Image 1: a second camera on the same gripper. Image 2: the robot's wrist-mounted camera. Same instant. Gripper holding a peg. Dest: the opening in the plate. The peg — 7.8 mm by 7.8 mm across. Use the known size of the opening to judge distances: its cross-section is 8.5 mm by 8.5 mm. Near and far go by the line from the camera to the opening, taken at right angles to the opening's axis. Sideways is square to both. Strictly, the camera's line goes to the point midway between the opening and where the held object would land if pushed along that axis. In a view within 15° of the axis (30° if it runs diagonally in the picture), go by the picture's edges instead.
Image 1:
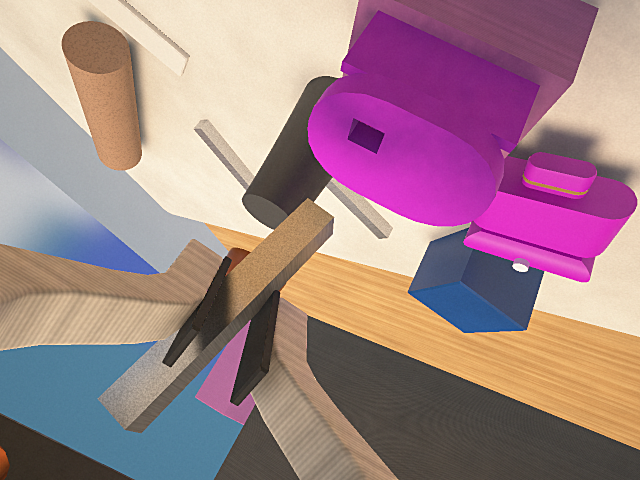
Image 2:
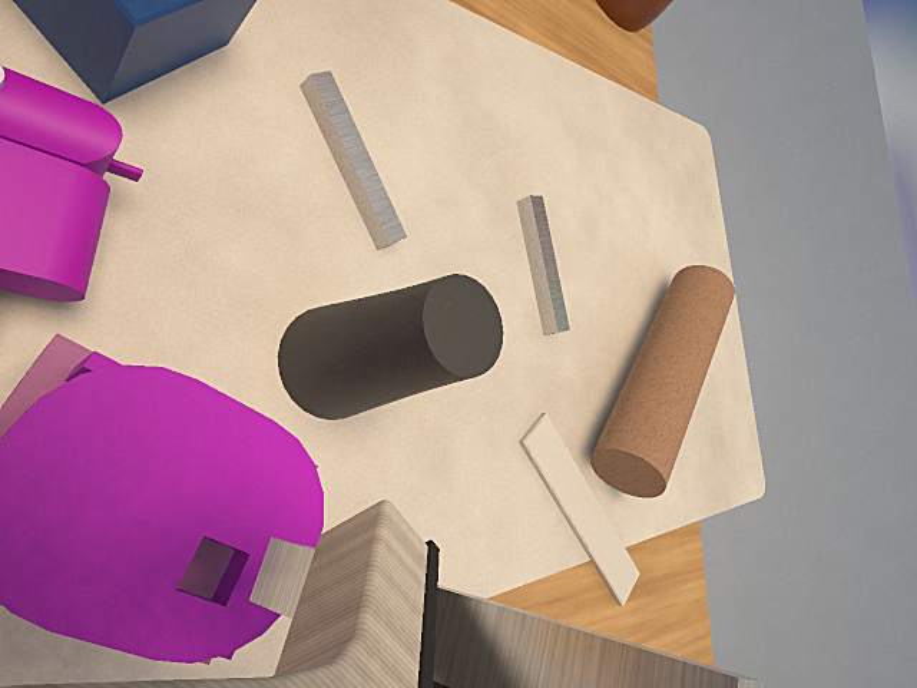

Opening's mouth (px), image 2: (214, 571)
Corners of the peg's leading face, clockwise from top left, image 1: (307, 197), (334, 216), (332, 234), (308, 216)
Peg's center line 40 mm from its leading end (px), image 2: (551, 668)
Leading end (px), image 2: (284, 573)
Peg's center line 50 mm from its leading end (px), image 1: (147, 389)
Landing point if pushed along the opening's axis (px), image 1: (364, 143)
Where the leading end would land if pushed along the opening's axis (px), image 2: (221, 553)
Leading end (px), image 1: (320, 216)
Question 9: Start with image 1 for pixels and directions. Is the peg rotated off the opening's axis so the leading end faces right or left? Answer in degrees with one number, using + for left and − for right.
-13
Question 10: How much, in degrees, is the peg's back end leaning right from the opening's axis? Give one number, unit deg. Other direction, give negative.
-13
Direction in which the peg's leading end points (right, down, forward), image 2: [-0.78, 0.03, 0.63]
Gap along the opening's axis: 24.0 mm
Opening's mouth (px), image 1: (365, 136)
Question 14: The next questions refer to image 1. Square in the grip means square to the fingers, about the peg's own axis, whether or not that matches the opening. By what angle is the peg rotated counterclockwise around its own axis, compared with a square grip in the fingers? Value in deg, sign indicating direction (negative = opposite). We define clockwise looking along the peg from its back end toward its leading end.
28
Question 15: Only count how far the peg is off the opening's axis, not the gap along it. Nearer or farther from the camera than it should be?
farther
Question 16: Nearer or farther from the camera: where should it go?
nearer
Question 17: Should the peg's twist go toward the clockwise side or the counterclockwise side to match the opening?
clockwise
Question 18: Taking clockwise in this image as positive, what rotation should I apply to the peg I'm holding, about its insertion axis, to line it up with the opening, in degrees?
+8°
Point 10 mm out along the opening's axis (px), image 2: (237, 579)
